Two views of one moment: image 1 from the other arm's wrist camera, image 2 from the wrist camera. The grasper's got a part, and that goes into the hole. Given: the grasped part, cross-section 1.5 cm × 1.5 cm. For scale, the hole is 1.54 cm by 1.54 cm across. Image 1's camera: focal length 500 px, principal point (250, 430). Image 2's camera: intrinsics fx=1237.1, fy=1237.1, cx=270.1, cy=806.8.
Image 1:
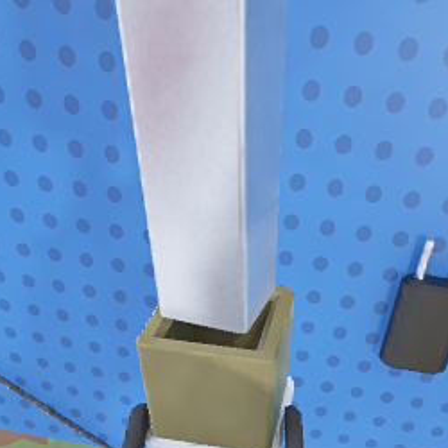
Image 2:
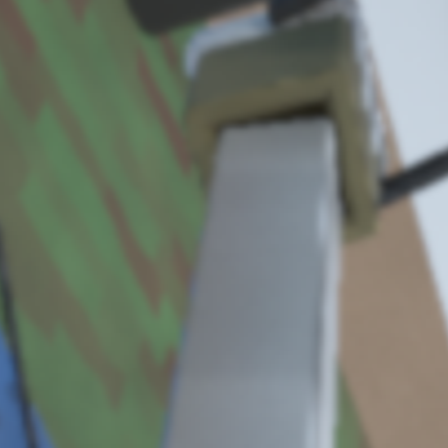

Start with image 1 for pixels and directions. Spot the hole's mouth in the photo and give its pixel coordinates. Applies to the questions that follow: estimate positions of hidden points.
(220, 313)

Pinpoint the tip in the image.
(219, 300)

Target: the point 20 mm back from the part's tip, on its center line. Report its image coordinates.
(213, 171)

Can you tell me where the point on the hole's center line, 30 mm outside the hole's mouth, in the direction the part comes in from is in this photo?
(212, 106)

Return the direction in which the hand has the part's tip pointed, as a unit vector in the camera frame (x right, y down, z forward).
[0.00, 0.70, 0.72]

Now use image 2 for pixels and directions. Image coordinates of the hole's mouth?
(282, 176)

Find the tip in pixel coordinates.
(281, 183)

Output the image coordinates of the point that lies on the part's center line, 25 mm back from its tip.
(272, 271)

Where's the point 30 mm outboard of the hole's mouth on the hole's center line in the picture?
(271, 280)

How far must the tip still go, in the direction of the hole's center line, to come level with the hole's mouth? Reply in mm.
2 mm

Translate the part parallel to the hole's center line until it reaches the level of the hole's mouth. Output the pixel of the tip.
(282, 176)

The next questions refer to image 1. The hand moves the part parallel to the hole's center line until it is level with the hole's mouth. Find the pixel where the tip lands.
(219, 312)

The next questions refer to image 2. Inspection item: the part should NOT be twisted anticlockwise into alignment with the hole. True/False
False

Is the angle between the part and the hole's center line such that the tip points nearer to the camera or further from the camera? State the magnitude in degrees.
0°
